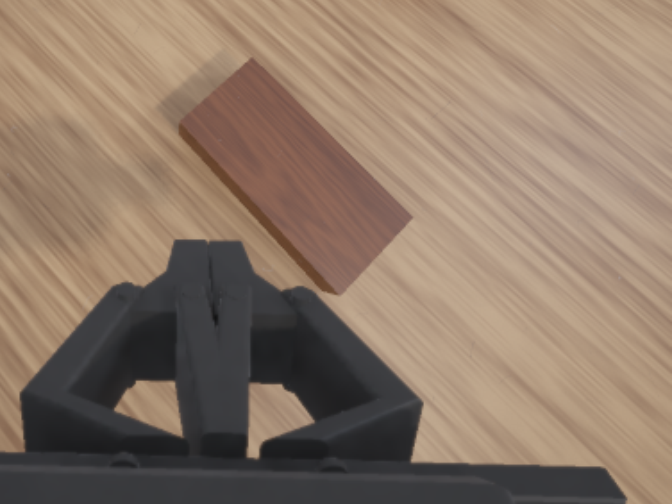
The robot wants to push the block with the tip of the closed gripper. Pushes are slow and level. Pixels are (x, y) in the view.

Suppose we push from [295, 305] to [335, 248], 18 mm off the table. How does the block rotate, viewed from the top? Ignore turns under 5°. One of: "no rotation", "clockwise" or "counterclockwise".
counterclockwise
